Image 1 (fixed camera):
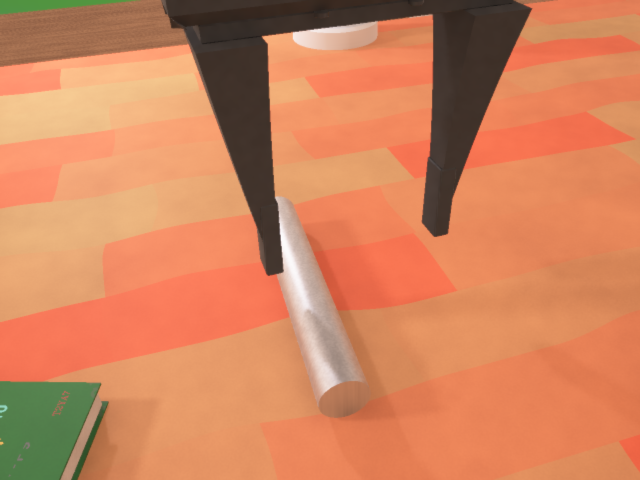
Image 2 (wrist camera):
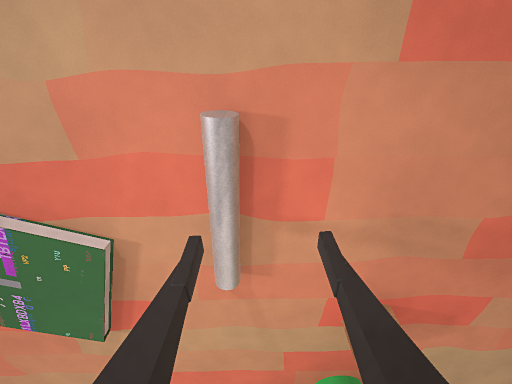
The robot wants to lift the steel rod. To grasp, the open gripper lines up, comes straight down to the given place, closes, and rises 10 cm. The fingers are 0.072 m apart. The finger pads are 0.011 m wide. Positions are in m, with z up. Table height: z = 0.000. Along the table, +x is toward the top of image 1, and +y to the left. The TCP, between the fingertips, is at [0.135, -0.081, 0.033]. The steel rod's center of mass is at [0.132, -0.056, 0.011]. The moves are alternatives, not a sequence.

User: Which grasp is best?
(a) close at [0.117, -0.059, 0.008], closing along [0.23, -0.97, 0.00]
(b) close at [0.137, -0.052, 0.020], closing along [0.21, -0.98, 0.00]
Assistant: (a)

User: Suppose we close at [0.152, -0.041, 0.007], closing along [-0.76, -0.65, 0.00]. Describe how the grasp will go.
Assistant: A finger hits the steel rod on the way in.

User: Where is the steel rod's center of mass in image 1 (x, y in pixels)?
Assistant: [304, 288]

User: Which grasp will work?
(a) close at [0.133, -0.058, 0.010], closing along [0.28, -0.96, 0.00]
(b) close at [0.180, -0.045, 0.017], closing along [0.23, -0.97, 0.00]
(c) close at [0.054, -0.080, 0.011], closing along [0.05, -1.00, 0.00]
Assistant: (a)

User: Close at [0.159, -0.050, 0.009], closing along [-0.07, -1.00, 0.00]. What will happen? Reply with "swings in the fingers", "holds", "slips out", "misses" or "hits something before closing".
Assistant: swings in the fingers

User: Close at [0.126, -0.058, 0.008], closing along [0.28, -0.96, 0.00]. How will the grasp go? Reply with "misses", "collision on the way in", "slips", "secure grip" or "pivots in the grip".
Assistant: secure grip

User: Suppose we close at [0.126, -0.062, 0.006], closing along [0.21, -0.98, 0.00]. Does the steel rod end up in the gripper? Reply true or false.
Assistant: true

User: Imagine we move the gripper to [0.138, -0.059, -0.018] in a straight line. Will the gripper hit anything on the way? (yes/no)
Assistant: yes

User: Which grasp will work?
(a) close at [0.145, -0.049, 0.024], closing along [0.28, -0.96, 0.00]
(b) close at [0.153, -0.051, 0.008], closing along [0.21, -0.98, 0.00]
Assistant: (b)

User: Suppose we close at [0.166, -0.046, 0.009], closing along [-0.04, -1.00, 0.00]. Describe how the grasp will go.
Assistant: It swings in the fingers, since they grip too far from its center of mass.
